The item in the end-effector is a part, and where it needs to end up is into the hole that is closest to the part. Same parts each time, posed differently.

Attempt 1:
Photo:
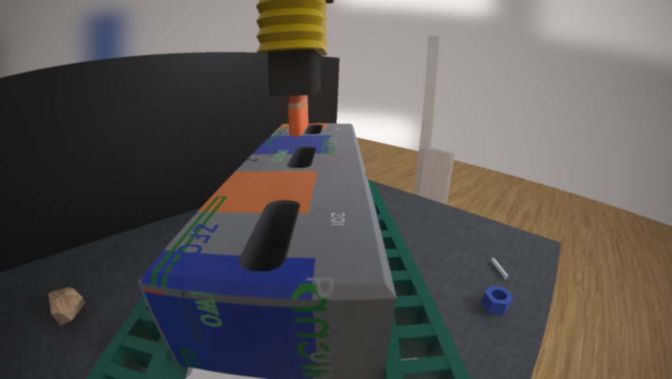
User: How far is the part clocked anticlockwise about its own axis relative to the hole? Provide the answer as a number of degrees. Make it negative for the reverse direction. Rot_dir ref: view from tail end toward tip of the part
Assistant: 0

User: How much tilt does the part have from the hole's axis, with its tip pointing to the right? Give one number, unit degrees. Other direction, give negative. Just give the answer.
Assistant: 0

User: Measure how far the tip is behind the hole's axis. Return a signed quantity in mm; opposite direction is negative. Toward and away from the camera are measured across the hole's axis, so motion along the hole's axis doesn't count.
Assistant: 0.5
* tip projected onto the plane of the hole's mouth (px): [300, 155]

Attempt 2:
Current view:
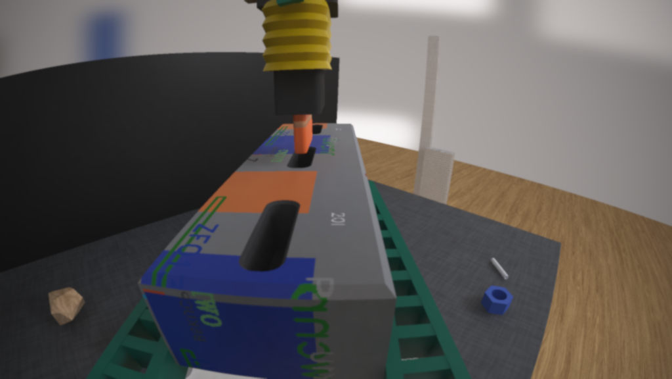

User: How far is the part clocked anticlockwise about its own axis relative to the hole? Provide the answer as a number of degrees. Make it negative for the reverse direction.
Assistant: 0

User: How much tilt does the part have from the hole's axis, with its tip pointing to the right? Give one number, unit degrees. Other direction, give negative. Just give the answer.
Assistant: 0

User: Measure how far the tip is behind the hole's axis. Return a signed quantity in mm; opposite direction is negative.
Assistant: 0.9
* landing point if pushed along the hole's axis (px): [304, 155]
